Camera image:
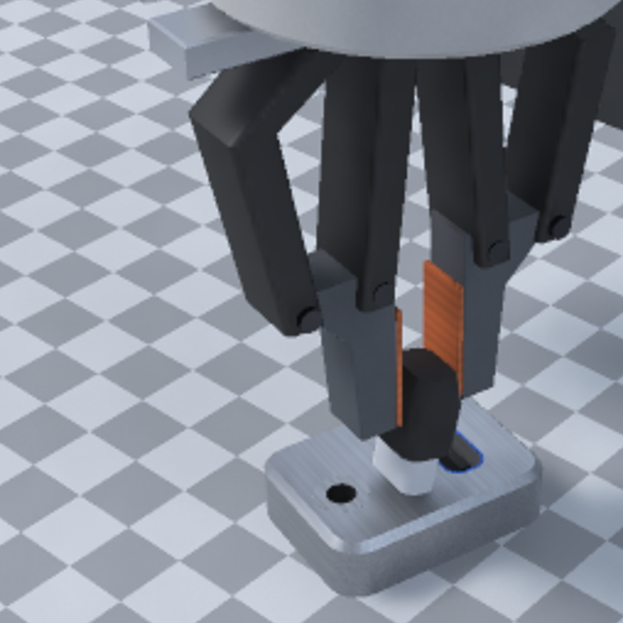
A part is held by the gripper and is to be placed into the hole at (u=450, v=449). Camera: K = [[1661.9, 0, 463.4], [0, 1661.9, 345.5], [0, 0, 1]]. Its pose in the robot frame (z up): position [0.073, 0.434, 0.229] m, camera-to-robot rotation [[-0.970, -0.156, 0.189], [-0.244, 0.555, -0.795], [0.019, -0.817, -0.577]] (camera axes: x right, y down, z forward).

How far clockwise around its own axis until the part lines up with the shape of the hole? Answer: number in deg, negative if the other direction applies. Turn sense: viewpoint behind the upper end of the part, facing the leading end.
1.6
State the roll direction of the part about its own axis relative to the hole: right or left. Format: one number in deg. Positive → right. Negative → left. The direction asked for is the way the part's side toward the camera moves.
1.6
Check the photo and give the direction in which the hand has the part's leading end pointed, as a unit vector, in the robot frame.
[0.14, 0.15, -0.98]
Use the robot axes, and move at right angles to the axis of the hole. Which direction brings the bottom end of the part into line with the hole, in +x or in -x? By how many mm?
6.4 mm -x
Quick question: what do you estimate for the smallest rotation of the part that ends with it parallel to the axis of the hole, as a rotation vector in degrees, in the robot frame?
[-9, 8, 0]
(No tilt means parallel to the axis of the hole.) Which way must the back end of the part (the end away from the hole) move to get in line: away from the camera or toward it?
Toward it
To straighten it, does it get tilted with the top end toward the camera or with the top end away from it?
Top toward
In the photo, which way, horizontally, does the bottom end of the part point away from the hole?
Left
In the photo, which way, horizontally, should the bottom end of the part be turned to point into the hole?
Right
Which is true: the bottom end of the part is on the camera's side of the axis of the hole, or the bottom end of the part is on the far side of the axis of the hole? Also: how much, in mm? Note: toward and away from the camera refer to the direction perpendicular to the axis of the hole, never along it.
11.7 mm to the camera's side
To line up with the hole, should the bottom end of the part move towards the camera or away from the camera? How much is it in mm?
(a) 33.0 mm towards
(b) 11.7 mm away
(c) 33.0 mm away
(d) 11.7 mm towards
b
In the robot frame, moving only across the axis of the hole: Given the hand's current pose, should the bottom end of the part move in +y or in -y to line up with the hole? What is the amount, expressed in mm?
13.8 mm -y
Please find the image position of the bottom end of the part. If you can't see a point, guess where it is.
(402, 475)
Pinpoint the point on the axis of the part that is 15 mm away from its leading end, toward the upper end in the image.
(415, 412)
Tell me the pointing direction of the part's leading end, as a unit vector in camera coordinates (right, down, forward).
[-0.19, 0.86, 0.47]
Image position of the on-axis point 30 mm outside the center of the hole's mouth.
(452, 330)
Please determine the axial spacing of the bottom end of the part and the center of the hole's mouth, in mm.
2.6
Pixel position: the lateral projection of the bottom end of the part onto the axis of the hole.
(450, 439)
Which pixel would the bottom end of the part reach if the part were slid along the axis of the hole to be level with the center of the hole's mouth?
(402, 485)
